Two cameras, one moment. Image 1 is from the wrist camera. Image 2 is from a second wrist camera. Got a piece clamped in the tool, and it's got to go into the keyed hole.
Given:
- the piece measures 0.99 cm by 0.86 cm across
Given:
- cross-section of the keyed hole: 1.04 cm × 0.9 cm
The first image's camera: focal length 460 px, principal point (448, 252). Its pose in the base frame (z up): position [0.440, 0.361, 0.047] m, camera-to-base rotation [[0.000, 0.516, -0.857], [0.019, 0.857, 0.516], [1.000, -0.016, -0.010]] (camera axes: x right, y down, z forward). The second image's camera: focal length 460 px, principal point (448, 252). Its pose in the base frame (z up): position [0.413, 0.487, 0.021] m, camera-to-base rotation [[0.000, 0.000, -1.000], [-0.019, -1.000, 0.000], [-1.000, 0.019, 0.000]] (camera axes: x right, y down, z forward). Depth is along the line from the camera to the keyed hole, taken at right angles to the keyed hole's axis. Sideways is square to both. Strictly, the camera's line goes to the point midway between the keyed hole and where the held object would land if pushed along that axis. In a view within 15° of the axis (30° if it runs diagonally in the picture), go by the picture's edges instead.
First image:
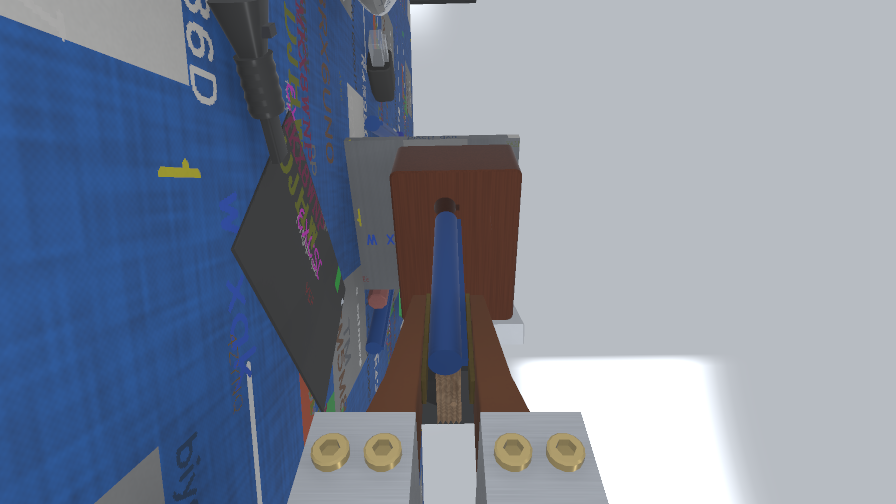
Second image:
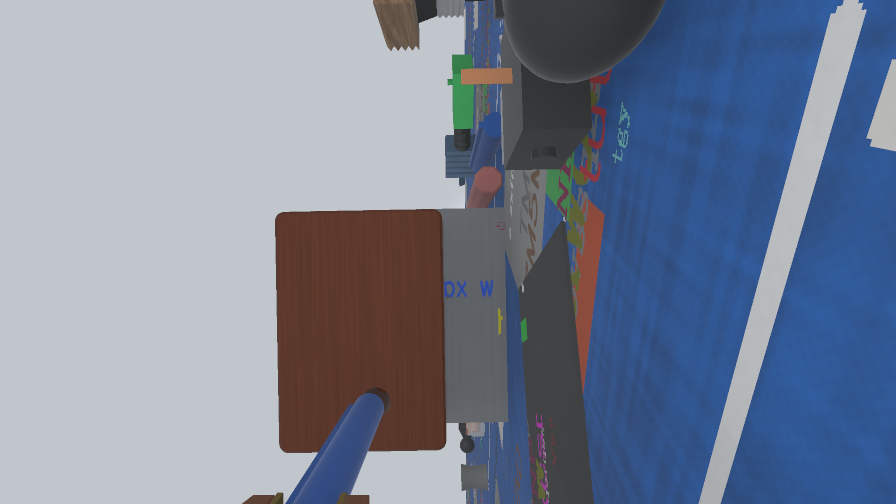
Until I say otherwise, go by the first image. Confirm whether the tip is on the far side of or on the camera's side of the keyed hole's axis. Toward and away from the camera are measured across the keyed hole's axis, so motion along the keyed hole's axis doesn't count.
far side
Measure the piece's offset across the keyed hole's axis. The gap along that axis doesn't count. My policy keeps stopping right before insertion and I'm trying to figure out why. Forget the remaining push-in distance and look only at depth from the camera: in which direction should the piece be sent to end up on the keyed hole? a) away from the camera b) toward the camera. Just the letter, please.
b
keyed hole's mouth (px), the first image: (445, 207)
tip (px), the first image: (446, 221)
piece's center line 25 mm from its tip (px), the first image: (445, 255)
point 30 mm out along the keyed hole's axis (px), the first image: (444, 245)
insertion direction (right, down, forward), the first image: [0.00, -0.52, 0.86]
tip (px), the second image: (369, 408)
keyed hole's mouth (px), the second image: (375, 402)
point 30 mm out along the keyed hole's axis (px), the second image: (356, 442)
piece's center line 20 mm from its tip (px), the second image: (355, 436)
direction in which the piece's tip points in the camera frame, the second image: [0.00, 0.00, 1.00]
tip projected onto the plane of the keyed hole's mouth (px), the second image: (374, 397)
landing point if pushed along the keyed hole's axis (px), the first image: (446, 210)
